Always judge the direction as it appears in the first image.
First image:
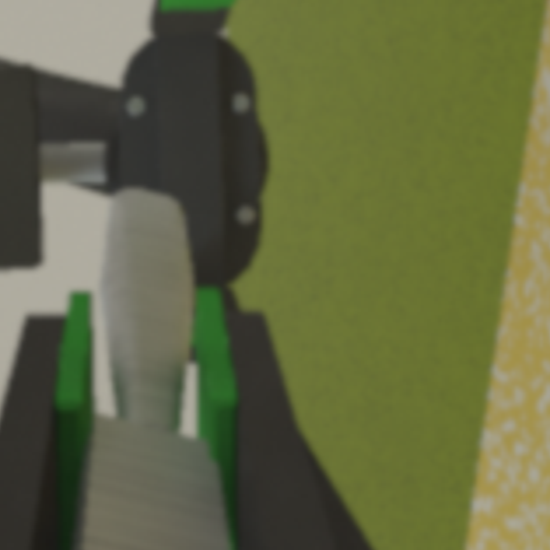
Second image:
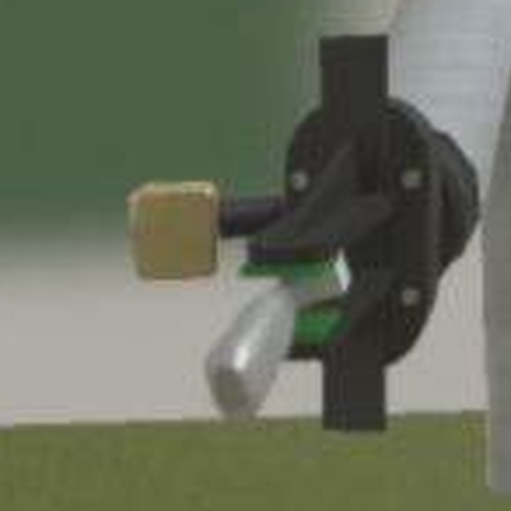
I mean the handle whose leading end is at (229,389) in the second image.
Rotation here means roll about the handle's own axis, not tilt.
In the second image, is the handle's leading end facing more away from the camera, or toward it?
toward
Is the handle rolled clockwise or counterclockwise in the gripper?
clockwise
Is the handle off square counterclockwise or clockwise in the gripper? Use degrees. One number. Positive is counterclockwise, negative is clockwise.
-15.7
